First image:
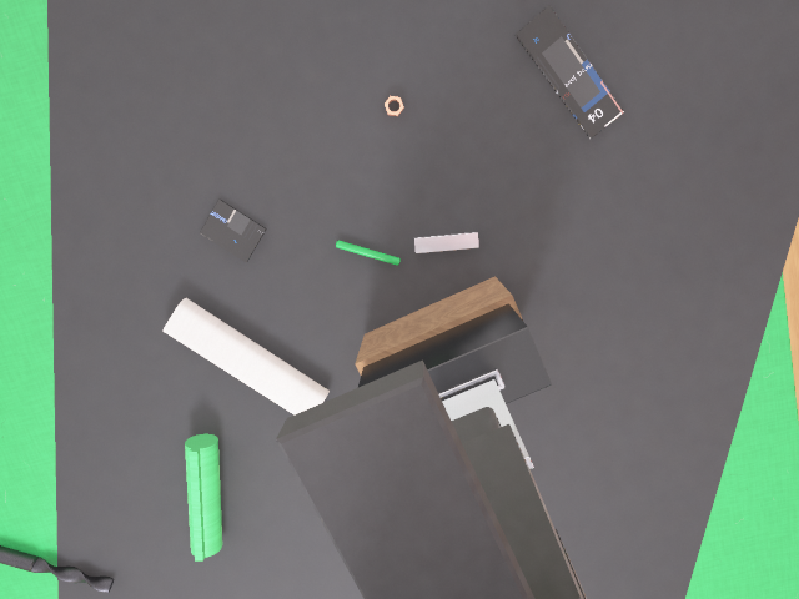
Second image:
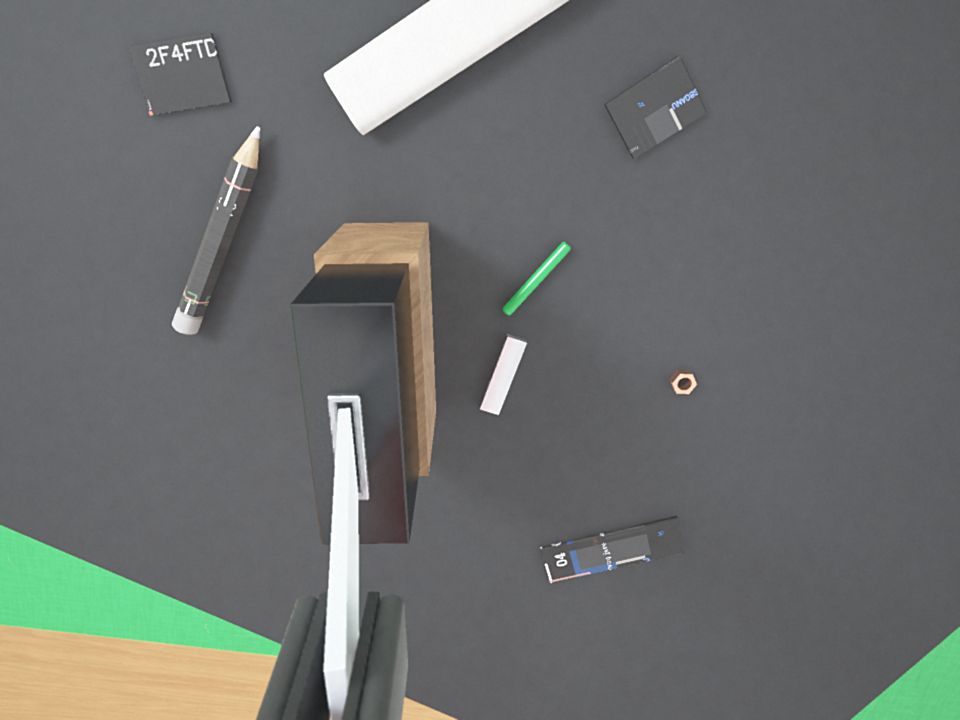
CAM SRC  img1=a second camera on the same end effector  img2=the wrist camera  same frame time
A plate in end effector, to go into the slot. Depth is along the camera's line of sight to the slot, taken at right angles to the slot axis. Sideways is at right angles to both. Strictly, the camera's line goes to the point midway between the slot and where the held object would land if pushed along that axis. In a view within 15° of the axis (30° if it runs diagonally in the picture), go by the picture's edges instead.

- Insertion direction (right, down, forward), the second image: [-0.01, -0.38, 0.92]
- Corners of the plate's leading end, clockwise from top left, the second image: (338, 409), (349, 408), (358, 494), (347, 495)
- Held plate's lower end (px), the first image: (463, 396)
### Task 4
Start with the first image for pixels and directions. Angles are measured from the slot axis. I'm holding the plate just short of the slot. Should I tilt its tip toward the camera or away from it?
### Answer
Toward the camera.
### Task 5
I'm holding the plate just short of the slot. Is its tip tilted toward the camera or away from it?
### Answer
Away from the camera.
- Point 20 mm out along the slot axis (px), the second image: (335, 489)
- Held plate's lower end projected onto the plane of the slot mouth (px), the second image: (349, 450)
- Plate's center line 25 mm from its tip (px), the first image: (466, 412)
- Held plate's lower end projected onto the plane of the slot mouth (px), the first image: (463, 394)
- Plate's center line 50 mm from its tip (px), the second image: (346, 569)
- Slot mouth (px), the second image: (348, 450)
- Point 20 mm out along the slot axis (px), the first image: (468, 415)
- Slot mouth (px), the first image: (463, 395)
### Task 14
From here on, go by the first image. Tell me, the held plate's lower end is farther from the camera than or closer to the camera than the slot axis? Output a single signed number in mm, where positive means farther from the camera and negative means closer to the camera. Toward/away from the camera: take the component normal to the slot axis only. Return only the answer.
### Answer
0
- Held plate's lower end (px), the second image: (348, 453)
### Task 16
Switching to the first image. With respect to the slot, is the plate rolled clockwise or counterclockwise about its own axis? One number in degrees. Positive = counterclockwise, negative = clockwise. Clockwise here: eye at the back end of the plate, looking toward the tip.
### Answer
0
